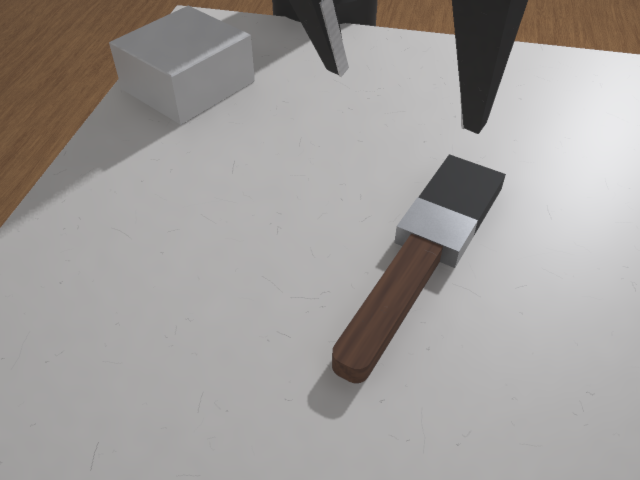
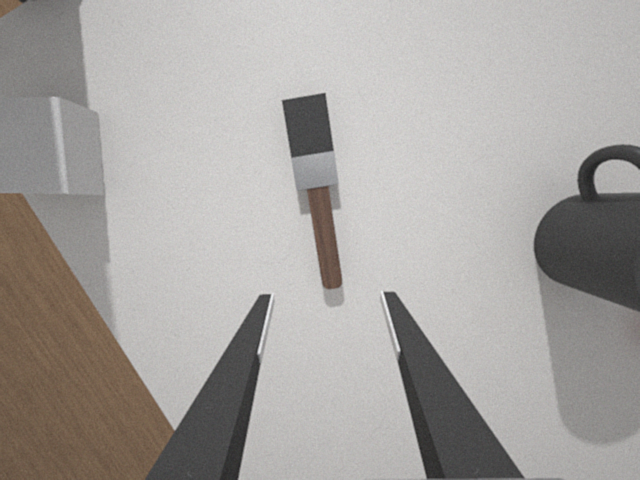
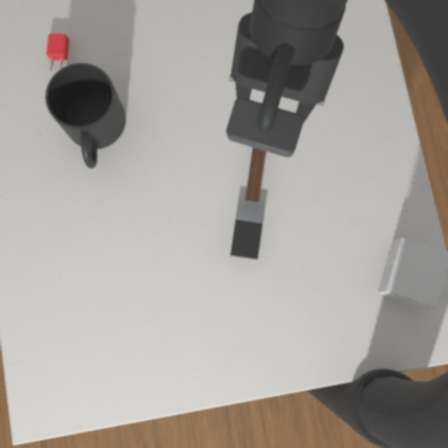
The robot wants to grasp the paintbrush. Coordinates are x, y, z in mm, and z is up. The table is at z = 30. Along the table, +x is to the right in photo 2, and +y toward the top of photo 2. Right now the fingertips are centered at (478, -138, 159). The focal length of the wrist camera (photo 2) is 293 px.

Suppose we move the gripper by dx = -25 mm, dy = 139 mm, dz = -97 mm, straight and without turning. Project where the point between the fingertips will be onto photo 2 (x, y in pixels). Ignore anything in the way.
(291, 61)

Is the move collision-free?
Yes

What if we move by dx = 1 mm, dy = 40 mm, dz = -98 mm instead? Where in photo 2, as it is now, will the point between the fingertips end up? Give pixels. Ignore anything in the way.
(327, 203)

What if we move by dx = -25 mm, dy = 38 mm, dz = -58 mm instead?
(286, 206)

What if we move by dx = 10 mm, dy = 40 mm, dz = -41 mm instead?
(343, 203)

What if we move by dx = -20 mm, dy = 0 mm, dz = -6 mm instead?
(285, 291)
